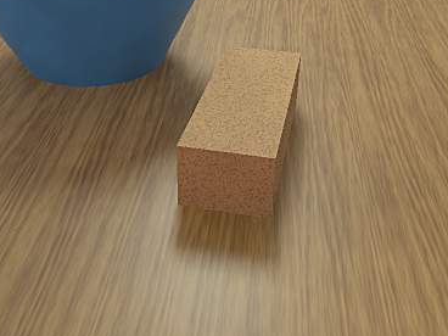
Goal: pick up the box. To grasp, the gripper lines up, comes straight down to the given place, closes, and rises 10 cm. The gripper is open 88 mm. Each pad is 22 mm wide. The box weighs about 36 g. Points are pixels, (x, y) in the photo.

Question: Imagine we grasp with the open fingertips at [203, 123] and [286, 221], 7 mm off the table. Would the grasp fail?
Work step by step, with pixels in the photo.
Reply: Way in: a finger hits the box at [223, 78].
Answer: Yes.
